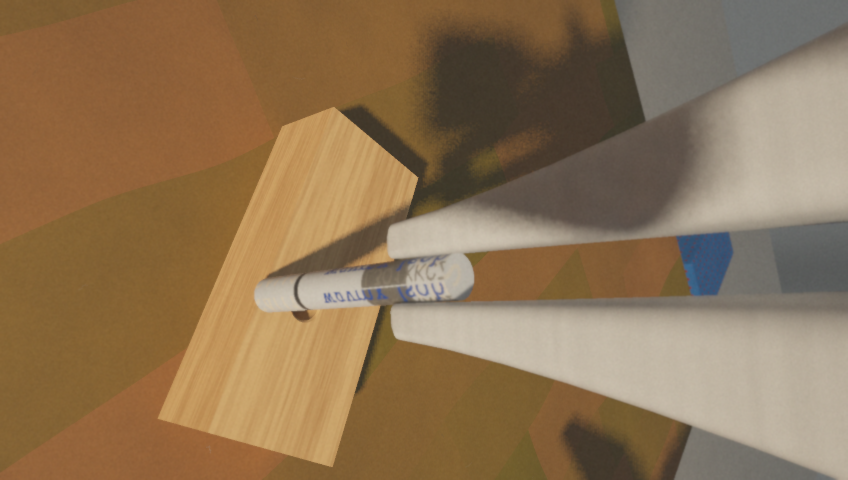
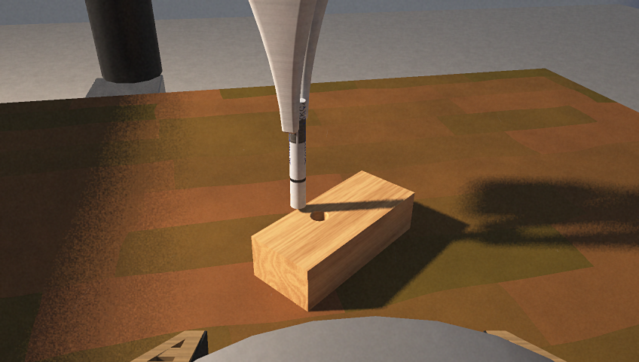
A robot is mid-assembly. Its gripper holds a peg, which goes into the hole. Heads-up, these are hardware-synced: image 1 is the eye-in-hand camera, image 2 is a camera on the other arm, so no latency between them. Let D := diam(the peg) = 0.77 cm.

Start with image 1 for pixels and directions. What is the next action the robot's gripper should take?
Shift the peg 2.2 mm toward the bottom of the picture and 11.7 mm further from the camera. Then push it straight in.
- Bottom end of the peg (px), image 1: [269, 295]
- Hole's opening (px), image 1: [305, 303]
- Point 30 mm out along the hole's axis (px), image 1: [394, 301]
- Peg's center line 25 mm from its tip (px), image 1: [341, 287]
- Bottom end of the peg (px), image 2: [298, 204]
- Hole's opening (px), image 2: [319, 215]
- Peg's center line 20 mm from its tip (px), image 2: [297, 169]
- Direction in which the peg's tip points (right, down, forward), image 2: [-0.01, 0.88, 0.48]
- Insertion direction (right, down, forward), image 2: [-0.01, 0.86, 0.50]
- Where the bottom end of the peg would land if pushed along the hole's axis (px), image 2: [298, 209]
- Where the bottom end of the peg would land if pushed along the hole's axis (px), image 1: [263, 295]
